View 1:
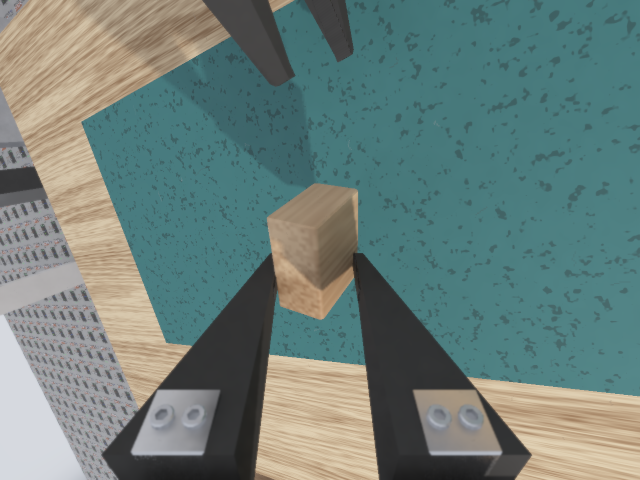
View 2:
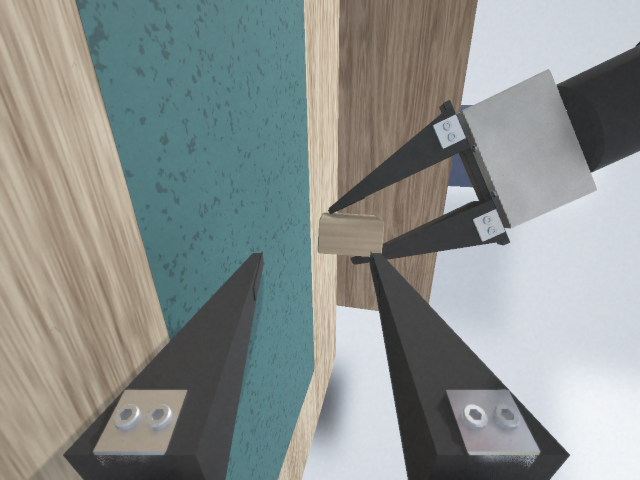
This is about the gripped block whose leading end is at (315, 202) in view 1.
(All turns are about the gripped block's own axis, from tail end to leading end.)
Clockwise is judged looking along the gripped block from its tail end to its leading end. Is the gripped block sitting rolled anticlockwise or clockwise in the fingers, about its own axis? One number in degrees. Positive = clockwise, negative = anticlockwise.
-29
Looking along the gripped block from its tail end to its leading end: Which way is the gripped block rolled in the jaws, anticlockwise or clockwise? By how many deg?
anticlockwise, 29°
